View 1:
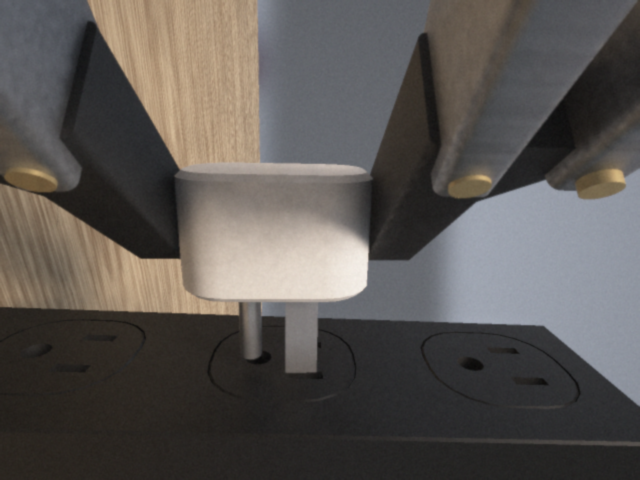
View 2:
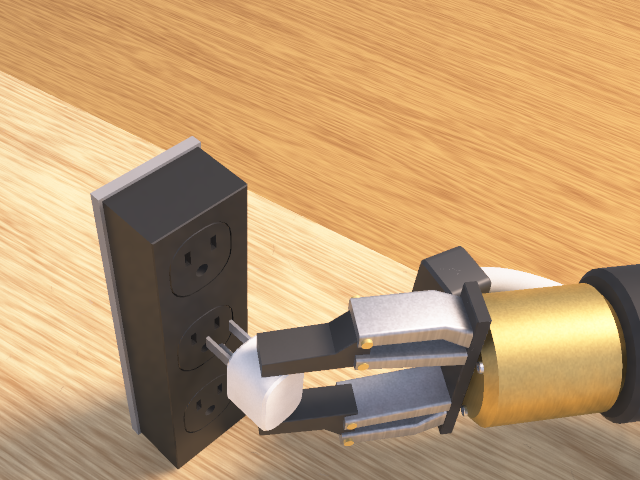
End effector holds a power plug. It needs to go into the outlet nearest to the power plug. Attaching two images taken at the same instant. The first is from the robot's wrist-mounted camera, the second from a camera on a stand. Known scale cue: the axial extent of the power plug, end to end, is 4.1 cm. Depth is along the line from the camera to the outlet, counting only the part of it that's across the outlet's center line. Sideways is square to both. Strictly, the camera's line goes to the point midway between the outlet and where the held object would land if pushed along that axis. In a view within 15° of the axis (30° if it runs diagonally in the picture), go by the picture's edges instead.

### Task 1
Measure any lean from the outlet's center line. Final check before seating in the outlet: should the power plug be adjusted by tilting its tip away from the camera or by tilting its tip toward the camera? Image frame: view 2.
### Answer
It should be adjusted by tilting its tip 2° away from the camera.

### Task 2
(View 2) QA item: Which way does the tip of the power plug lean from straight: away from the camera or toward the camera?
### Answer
The tip leans 2° toward the camera.

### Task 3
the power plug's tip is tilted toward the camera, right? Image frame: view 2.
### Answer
yes

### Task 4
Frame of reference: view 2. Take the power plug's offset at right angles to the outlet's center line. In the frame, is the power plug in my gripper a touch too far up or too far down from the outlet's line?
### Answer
up

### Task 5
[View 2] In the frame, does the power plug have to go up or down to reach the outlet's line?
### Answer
It has to go down in the frame.

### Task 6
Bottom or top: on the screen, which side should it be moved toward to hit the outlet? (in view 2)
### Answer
bottom

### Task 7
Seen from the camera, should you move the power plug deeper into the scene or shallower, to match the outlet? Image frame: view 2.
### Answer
Shallower
